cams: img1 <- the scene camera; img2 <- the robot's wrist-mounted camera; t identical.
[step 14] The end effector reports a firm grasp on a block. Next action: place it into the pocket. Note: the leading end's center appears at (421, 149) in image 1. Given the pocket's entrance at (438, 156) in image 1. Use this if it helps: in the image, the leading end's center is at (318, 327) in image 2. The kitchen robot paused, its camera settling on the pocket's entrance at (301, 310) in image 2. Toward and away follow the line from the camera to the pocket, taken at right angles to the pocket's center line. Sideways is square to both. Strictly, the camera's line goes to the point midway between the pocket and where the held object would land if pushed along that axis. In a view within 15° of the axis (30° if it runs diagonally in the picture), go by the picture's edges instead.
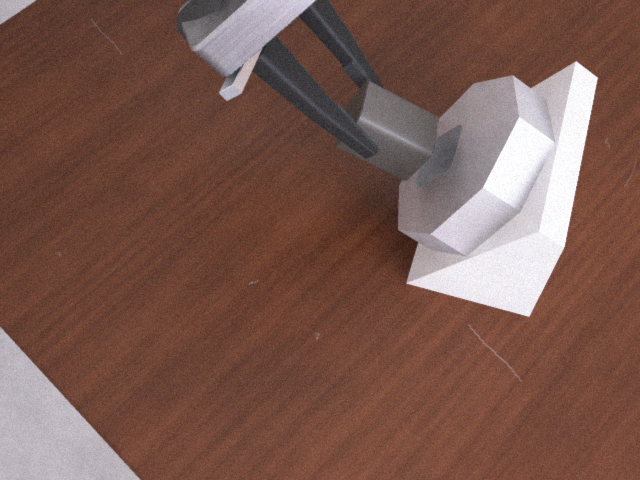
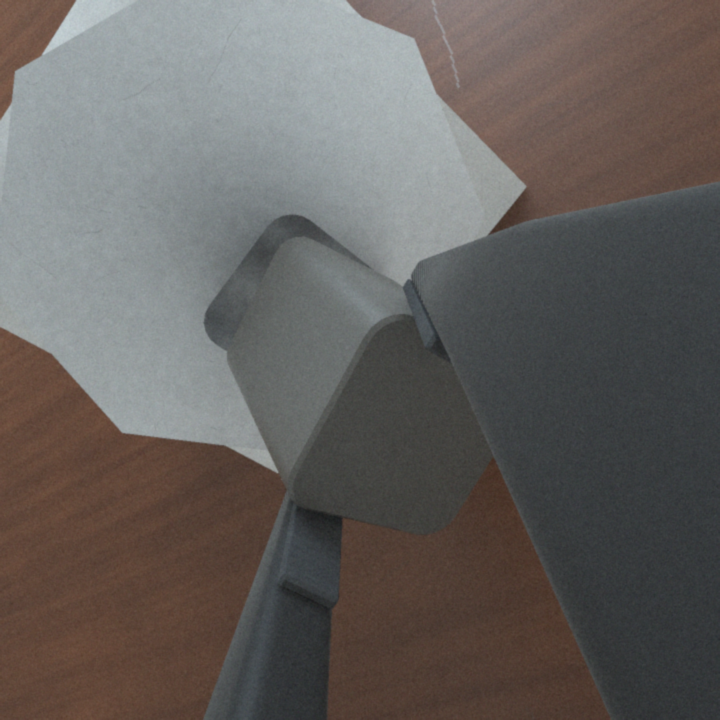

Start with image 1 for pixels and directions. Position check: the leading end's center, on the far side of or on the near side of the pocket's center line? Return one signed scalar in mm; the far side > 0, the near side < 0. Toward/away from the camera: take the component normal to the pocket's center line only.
0.7
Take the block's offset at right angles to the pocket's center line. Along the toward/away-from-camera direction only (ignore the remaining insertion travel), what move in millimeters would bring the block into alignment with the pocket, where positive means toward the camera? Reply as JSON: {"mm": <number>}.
{"mm": 0.7}
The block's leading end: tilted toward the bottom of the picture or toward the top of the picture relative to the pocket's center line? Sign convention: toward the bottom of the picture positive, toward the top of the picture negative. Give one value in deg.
-6
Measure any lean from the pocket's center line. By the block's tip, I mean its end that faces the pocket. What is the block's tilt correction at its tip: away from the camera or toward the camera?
The tip needs 3° away from the camera.
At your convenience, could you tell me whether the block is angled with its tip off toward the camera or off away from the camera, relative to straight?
Toward
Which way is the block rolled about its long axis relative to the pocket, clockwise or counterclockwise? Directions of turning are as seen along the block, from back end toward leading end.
Counterclockwise
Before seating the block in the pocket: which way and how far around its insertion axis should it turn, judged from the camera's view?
clockwise 10°
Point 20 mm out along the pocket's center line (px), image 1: (410, 138)
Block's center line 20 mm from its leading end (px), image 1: (391, 133)
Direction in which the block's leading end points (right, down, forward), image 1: [0.88, 0.40, 0.26]
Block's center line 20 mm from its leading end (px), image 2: (352, 365)
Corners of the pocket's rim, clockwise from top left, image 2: (286, 201), (402, 292), (313, 404), (191, 329)
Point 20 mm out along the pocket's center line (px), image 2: (319, 342)
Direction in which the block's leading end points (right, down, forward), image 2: [-0.37, -0.40, 0.84]
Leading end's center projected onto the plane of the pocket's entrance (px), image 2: (308, 311)
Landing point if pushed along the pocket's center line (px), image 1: (436, 158)
